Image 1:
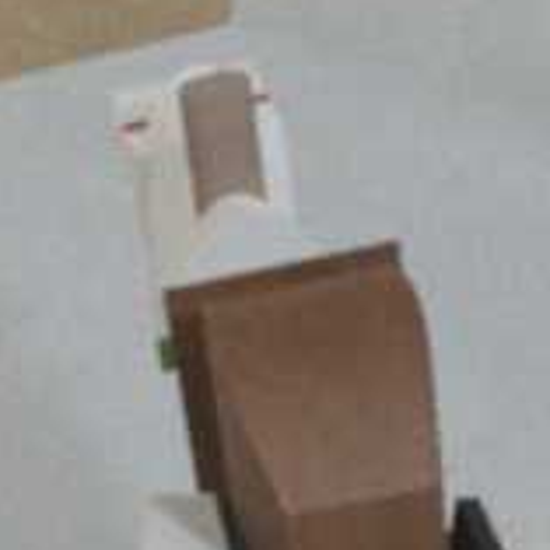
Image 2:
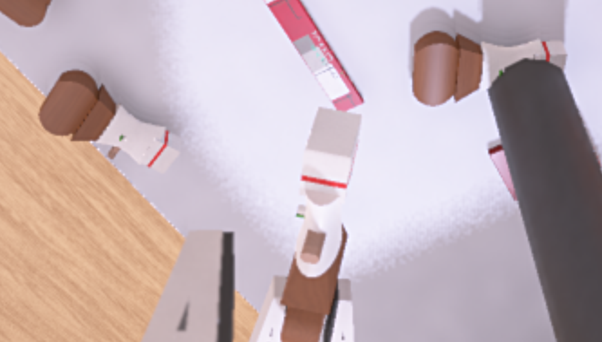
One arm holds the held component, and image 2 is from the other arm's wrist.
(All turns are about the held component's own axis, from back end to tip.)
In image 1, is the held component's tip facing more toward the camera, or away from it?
Away
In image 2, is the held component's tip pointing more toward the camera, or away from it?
Toward
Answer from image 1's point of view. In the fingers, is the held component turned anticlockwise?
Yes
